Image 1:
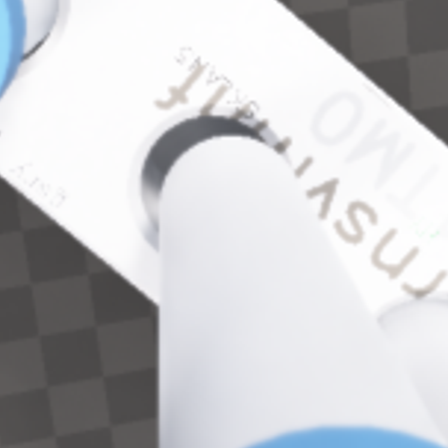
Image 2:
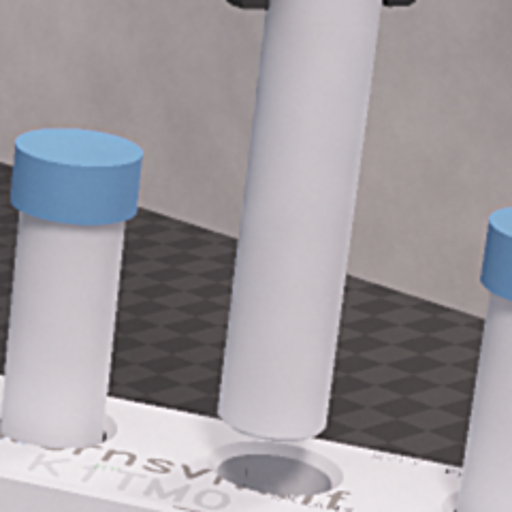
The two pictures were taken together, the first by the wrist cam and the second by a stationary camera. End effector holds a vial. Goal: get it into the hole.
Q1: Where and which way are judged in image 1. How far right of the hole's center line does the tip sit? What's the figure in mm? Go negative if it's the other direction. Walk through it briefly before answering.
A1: Tip at (230, 204), hole at (211, 188)
Gap along the axis ≈ 8.6 mm
Pushed straight in, it lands at (225, 188)
Its miss has a component of 14.7 px right
Scale that way ≈ 7.33 px/mm
Offset = 14.7 / 7.33 = 2.0 mm
Answer: 2.0
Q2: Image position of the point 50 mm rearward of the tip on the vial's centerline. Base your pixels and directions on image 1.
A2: (273, 369)
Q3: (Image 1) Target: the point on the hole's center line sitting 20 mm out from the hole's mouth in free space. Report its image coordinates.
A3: (219, 230)
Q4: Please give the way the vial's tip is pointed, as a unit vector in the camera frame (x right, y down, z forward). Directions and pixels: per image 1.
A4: [0.00, -0.11, 0.99]
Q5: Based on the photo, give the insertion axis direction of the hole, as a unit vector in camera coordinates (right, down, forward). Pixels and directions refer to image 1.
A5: [0.00, -0.11, 0.99]
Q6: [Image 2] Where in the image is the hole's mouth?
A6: (275, 468)
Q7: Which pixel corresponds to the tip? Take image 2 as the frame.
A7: (270, 422)
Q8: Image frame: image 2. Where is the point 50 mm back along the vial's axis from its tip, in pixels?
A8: (306, 141)
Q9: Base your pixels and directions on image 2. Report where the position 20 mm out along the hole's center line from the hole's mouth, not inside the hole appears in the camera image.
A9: (289, 359)
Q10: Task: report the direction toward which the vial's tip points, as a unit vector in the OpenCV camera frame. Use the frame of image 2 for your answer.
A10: [-0.06, 0.95, 0.31]
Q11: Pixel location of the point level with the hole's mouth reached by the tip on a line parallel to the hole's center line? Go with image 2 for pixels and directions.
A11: (265, 469)
